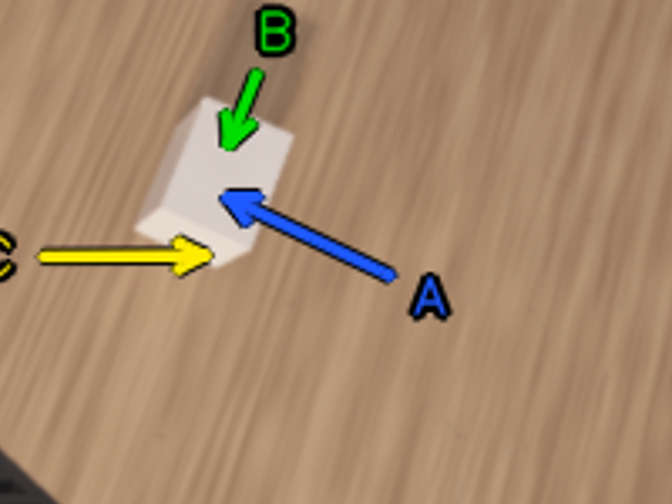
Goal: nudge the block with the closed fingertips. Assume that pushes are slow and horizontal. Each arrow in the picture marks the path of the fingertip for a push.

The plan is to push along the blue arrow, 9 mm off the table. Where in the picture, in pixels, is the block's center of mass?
[210, 183]

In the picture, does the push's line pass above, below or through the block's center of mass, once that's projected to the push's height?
Through it

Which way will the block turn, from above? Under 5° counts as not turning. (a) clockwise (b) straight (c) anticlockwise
b
